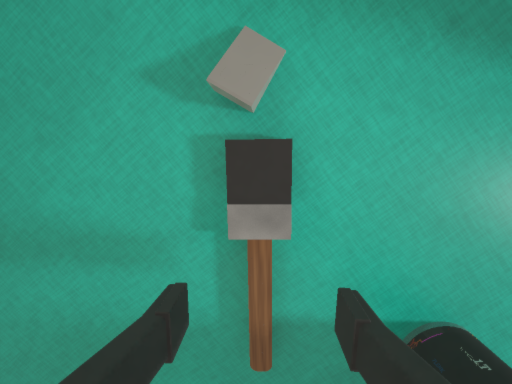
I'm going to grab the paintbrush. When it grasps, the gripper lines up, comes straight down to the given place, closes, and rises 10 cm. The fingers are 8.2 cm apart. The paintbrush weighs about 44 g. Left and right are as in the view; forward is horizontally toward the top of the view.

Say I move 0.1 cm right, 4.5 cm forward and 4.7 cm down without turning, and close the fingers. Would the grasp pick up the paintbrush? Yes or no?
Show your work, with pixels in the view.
Open fingertips: (208, 206) and (320, 209)
Their height above the table: 0.8 cm
Way in: clear.
The fingers overlap it by 0.5 cm from their tips.
Width at the pads: 4.5 cm
Once gripped, the pads press on it head-on.
Weight: about 44 g
Center of mass: (259, 239), 2.6 cm horizontally from the middle of where it's gripped
The pads can hold that.
Answer: Yes

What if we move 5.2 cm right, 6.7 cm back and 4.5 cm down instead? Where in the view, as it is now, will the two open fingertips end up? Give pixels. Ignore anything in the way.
(275, 343) and (379, 348)

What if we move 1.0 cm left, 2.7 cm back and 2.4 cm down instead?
(187, 316) and (307, 320)

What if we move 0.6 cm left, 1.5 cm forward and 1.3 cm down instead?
(184, 267) and (319, 271)

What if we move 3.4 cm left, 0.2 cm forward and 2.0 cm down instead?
(147, 279) and (272, 283)

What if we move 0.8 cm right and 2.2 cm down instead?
(212, 282) and (337, 286)

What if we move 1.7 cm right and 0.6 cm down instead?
(220, 298) and (362, 303)

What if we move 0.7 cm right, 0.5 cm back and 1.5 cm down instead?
(207, 295) and (338, 300)
